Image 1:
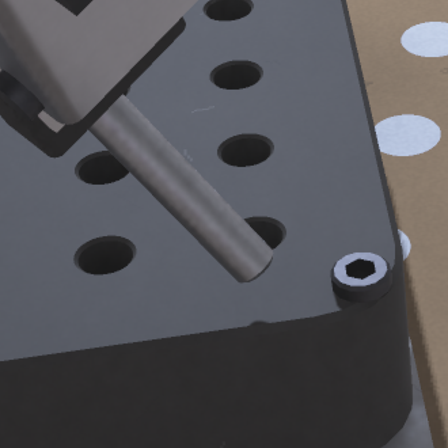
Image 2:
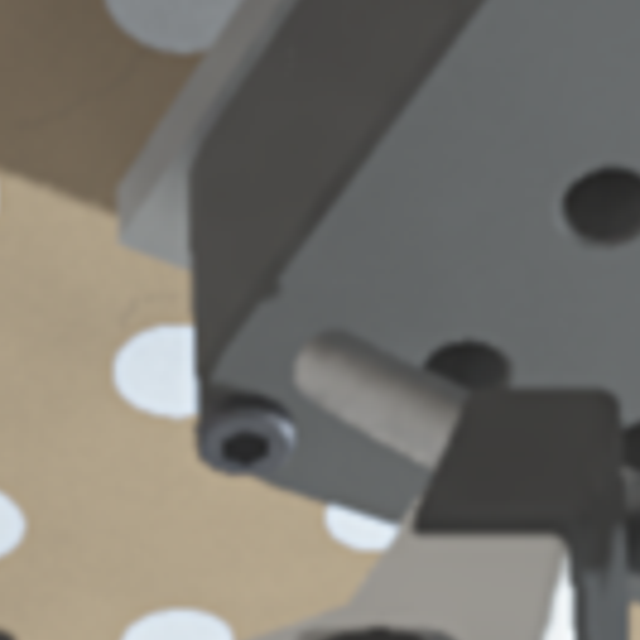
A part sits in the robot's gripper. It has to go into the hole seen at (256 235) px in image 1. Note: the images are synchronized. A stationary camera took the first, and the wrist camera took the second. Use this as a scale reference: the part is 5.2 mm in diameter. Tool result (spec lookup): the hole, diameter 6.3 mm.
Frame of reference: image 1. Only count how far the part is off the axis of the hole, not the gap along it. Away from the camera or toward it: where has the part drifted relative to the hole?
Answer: Toward it
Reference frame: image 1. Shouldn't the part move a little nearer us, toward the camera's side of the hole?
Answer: No
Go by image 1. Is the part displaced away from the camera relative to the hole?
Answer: No
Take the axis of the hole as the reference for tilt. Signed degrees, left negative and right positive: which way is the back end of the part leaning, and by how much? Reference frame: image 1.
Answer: -33°
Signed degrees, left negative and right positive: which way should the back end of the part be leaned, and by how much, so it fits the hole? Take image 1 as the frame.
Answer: +33°
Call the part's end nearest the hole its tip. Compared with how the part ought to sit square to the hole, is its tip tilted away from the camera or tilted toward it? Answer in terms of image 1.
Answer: Toward it
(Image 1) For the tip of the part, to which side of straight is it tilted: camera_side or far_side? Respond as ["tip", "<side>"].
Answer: ["tip", "camera_side"]
